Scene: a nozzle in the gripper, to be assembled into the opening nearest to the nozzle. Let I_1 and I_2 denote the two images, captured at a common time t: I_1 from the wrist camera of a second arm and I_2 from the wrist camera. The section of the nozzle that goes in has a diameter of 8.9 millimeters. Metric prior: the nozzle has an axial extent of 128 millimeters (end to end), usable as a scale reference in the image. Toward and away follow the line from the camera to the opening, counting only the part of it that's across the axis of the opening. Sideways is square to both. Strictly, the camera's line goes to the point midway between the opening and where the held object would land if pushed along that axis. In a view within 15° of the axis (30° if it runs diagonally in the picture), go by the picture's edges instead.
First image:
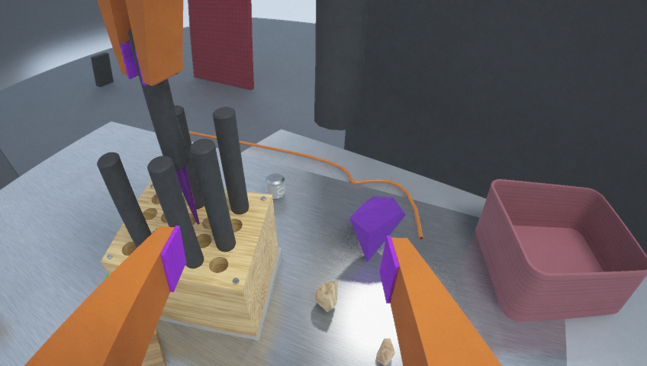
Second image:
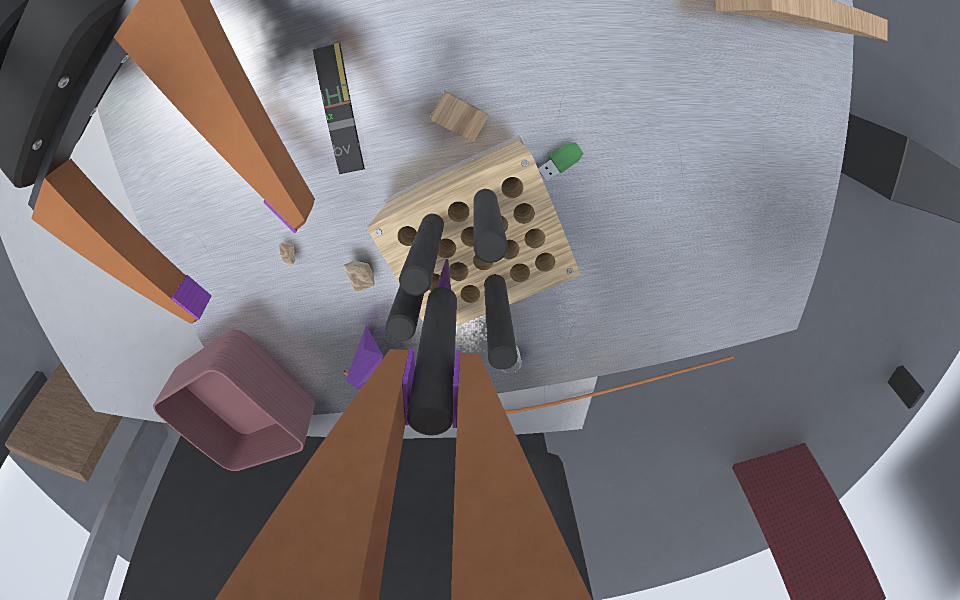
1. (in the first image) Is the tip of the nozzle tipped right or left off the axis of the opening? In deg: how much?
2 degrees right

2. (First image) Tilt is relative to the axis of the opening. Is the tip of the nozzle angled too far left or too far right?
Too far right

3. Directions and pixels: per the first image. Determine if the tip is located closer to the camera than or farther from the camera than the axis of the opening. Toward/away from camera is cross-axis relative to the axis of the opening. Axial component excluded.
Farther

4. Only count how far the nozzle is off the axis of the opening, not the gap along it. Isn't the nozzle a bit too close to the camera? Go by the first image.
No

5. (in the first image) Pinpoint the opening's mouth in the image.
[202, 240]

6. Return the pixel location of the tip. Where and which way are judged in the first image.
[198, 223]

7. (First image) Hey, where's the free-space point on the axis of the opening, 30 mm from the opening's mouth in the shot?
[192, 209]

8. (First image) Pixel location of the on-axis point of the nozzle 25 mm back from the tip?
[188, 195]

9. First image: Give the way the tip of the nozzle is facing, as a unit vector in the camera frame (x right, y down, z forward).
[0.01, 0.74, 0.68]

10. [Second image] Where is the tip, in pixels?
[446, 260]

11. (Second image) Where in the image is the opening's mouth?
[445, 248]

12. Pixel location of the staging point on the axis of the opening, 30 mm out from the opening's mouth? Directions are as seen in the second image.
[442, 268]

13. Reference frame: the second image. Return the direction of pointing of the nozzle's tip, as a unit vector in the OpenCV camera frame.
[-0.03, -0.45, 0.89]

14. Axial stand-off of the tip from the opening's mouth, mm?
14.4 mm

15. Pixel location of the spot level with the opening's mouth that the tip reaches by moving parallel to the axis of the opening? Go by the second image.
[448, 251]

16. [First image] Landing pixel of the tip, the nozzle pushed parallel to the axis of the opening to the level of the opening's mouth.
[203, 238]

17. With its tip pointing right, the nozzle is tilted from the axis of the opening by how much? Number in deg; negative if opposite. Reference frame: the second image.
-1

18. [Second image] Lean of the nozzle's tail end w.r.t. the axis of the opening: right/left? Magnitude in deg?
1 degree right

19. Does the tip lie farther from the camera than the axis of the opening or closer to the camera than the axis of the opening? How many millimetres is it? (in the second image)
1.5 mm farther

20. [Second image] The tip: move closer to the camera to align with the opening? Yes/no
Yes
